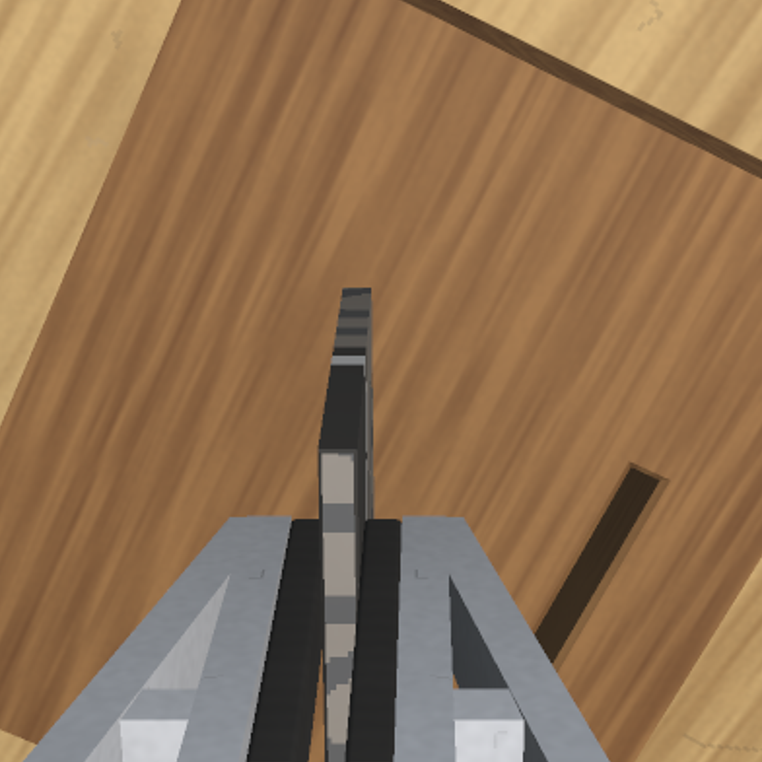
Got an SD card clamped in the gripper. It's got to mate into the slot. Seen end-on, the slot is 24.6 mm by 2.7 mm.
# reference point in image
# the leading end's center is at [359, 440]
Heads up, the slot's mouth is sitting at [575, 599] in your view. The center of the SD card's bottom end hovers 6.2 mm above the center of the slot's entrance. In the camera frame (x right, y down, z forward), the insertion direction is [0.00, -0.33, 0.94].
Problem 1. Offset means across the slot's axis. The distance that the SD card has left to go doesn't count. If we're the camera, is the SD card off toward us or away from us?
toward us
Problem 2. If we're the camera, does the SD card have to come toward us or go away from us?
away from us
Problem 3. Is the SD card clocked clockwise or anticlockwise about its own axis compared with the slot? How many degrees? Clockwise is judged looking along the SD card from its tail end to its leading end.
anticlockwise, 26°
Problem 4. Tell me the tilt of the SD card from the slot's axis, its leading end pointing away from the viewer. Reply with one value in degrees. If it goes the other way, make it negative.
+1
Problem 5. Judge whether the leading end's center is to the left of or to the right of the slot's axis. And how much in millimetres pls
left, 16 mm
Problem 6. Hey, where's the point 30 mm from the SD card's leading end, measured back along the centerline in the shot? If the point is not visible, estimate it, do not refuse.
[342, 634]
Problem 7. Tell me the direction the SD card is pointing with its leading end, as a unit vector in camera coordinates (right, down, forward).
[-0.01, -0.32, 0.95]
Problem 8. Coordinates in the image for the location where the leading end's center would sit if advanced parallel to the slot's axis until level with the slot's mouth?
[362, 411]
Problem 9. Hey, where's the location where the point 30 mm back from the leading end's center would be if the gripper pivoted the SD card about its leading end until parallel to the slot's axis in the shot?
[338, 640]
